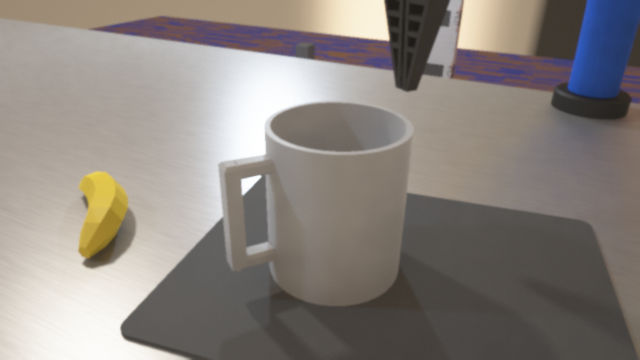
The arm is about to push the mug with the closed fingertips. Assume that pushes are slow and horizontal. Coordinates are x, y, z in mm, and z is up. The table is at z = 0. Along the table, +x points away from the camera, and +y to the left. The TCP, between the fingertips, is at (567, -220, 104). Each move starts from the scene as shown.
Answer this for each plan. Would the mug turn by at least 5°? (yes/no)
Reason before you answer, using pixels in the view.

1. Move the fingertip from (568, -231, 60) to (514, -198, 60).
Center of mass: (327, 210)
Path: (415, 148) to (377, 183)
Looking along the push, its line passes 25 mm left of the center of mass.
Pushing on the left turns it clockwise.
Answer: yes

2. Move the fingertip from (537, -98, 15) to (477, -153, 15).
Center of mass: (327, 210)
Path: (226, 223) to (302, 279)
Looking along the push, its line passes 34 mm right of the center of mass.
Pushing on the right turns it counterclockwise.
Answer: yes

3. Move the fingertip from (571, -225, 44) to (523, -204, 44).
Center of mass: (327, 210)
Path: (404, 167) to (383, 199)
Looking along the push, its line passes 29 mm left of the center of mass.
Pushing on the left turns it clockwise.
Answer: yes
